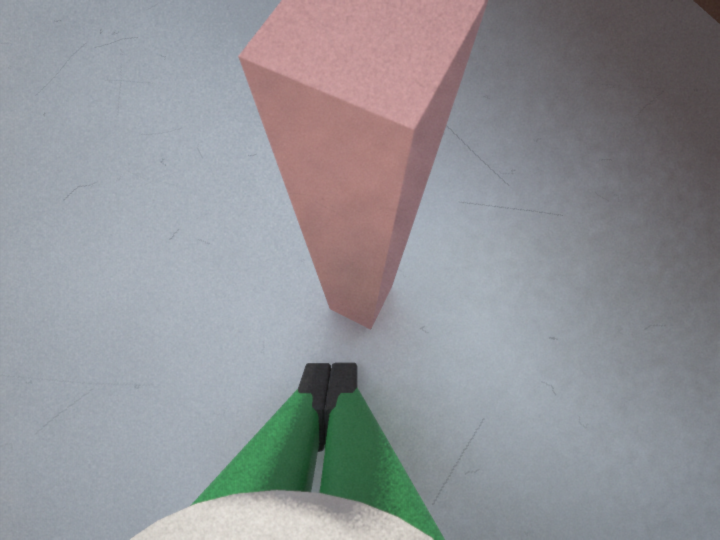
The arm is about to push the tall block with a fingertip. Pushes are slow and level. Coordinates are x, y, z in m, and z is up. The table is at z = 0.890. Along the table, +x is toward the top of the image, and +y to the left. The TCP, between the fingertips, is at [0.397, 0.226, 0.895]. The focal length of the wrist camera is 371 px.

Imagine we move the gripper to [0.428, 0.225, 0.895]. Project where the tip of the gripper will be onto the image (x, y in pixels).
[335, 301]

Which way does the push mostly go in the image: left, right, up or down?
up

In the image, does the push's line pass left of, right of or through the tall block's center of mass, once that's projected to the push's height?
Left of it

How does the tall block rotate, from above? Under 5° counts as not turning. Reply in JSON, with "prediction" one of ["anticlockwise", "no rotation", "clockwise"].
{"prediction": "clockwise"}
